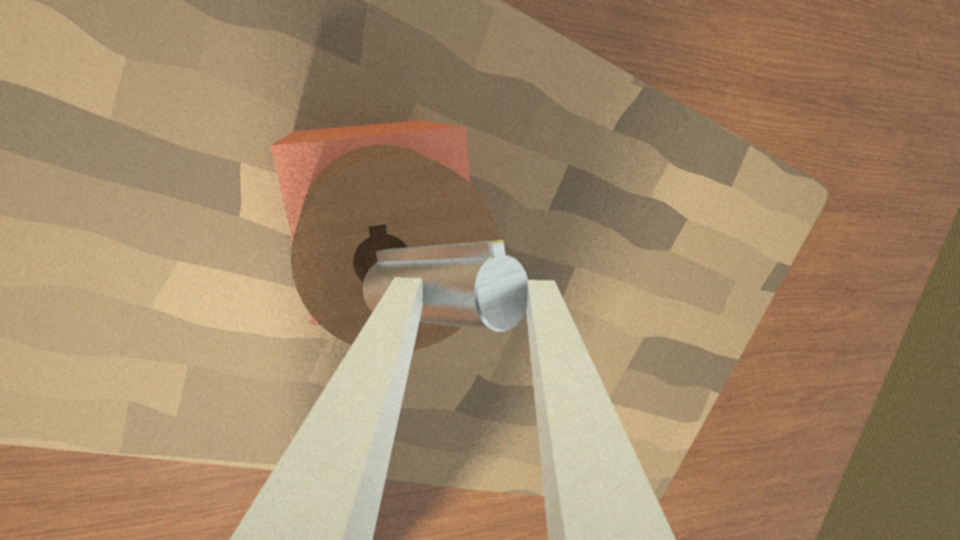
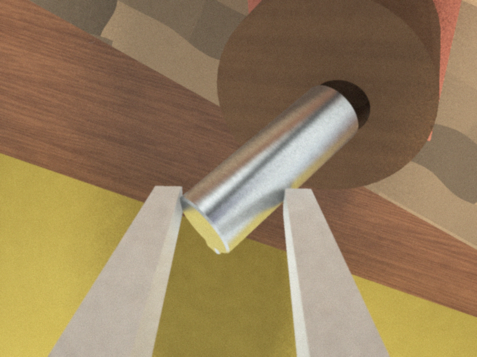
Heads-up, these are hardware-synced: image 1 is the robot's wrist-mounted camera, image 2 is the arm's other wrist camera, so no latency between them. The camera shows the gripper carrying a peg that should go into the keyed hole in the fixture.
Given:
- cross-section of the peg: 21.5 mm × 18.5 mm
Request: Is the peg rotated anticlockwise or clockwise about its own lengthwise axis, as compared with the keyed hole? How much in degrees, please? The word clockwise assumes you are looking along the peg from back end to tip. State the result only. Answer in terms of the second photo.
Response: Clockwise, 3 degrees
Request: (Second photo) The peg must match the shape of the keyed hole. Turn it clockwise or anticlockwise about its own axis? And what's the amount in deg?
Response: Anticlockwise, 3 degrees
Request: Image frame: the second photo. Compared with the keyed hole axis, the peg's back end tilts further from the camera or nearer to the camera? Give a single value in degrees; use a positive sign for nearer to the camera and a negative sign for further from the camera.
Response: -21
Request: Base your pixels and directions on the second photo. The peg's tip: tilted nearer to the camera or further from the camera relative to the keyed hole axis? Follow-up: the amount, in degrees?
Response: Nearer, 21 degrees
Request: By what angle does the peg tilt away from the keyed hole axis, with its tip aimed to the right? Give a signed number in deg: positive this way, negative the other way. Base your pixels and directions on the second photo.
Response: 24
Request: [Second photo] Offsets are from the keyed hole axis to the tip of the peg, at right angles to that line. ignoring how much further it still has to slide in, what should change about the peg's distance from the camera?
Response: make it farther
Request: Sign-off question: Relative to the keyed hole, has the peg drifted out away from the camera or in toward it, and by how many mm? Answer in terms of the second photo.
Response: In toward the camera, 5.1 mm
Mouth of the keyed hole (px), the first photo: [382, 261]
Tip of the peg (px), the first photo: [388, 288]
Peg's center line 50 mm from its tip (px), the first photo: [501, 292]
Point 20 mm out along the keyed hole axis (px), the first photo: [389, 282]
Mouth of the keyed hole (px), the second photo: [338, 108]
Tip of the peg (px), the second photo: [333, 111]
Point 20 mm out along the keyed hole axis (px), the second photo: [326, 142]
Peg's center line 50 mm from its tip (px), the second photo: [205, 224]
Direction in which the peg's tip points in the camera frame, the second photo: [0.71, -0.62, 0.33]
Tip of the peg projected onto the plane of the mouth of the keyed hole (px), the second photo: [340, 93]
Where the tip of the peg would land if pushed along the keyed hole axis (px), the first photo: [384, 276]
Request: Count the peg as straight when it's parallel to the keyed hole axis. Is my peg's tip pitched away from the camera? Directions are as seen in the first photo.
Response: Yes.
